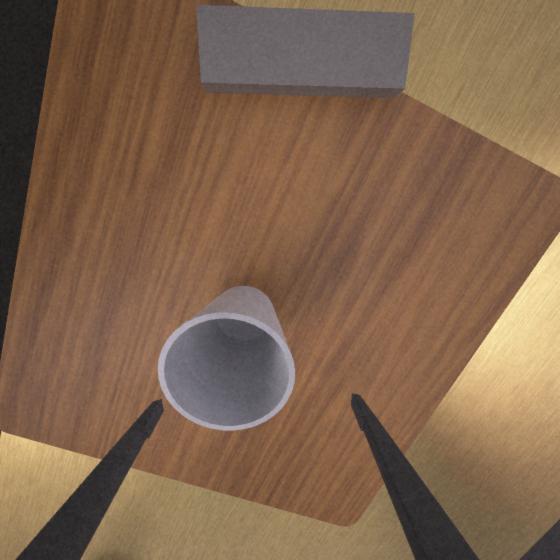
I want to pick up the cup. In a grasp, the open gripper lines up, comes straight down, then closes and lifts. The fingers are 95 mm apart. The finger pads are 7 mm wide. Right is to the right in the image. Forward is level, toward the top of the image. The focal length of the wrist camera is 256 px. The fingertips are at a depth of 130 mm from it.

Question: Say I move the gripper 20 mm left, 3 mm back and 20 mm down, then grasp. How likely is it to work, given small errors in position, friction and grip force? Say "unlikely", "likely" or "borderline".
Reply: borderline

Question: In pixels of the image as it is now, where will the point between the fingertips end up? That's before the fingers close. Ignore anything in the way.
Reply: (225, 381)

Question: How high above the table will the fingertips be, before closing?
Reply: 88 mm

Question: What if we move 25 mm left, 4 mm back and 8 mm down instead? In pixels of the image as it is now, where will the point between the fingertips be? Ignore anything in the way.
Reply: (211, 398)

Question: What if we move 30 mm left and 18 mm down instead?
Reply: (207, 380)
